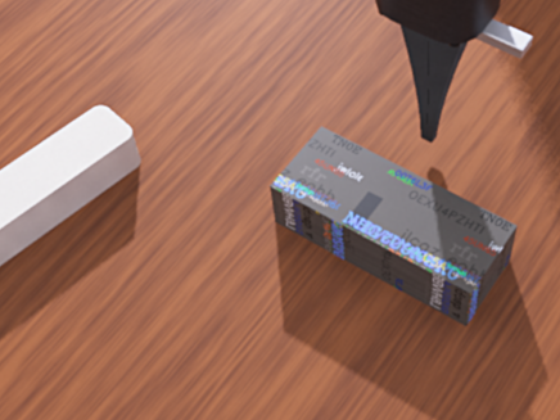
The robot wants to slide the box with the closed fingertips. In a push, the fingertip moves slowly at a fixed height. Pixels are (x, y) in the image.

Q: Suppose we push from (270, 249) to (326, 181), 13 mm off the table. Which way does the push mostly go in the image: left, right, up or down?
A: up

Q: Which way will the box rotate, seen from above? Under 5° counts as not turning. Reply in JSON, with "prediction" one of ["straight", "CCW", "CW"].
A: {"prediction": "CW"}
